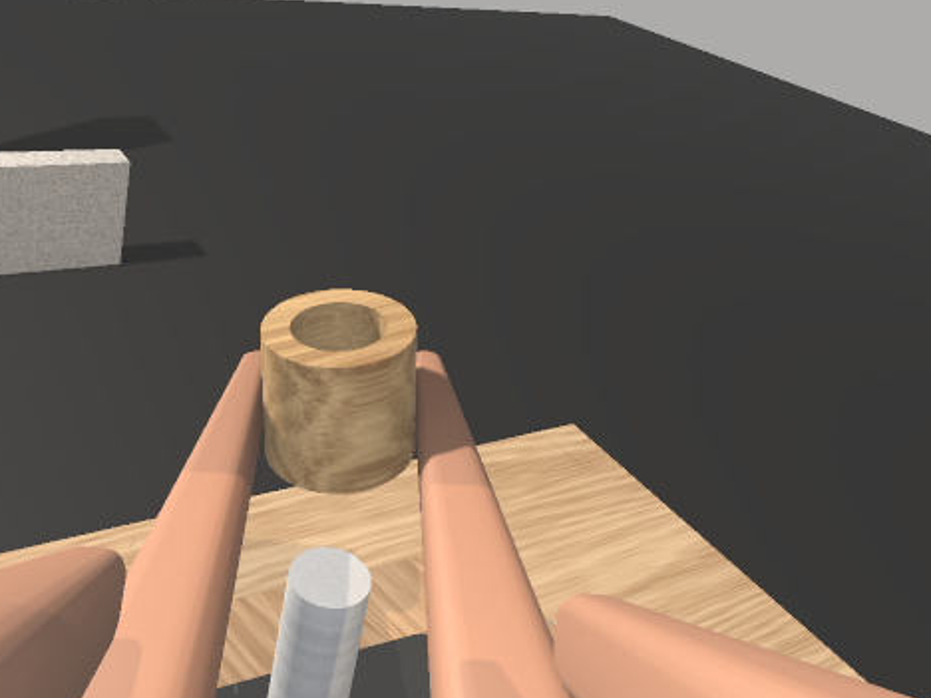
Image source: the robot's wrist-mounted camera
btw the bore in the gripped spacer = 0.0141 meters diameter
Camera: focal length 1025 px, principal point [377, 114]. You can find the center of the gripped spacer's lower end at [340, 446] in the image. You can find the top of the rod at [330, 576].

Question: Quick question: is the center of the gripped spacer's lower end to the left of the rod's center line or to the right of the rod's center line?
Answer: Left
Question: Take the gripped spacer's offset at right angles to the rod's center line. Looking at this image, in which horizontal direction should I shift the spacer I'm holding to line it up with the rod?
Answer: To the right.
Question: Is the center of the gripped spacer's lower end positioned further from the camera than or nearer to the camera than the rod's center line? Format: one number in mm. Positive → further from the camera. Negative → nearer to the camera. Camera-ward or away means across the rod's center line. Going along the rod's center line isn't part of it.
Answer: +2.2
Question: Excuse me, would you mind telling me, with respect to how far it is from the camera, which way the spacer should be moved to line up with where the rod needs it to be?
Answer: Nearer the camera
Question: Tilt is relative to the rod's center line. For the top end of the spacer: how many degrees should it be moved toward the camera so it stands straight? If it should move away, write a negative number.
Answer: -2°
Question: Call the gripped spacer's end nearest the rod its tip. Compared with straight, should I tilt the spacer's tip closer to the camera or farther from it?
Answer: Closer to the camera.
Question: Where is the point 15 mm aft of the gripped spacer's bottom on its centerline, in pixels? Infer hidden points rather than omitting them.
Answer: [339, 358]
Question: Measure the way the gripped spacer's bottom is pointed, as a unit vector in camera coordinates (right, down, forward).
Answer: [0.00, 0.95, 0.31]
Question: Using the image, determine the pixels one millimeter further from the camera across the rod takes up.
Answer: 4.7
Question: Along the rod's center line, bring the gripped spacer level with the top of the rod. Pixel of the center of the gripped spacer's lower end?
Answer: [319, 564]
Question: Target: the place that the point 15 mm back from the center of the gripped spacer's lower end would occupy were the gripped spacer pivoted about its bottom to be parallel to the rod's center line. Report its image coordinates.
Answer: [355, 359]
